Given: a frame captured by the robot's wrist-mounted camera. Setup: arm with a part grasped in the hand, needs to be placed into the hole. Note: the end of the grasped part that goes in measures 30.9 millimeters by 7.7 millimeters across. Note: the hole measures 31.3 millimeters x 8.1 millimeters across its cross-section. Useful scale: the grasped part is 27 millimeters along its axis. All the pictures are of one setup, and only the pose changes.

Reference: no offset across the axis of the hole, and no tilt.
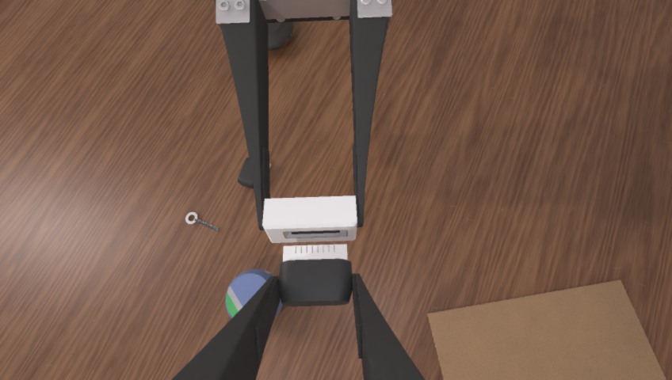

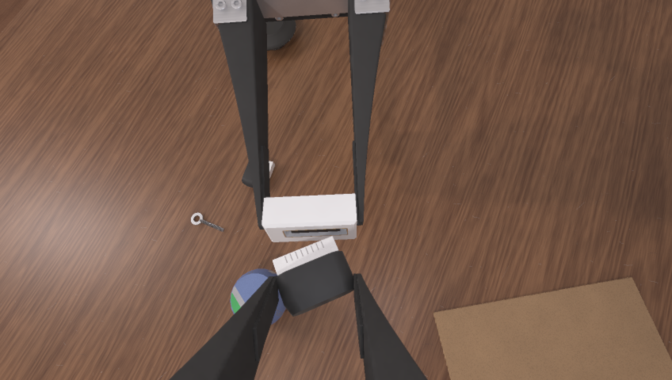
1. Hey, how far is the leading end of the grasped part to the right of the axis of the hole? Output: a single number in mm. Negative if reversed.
-5.9
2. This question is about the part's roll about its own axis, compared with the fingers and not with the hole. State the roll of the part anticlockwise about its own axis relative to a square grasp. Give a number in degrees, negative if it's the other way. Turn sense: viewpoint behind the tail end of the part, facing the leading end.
-0.8
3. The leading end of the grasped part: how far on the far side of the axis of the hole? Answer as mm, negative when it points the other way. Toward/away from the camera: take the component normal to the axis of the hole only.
0.5
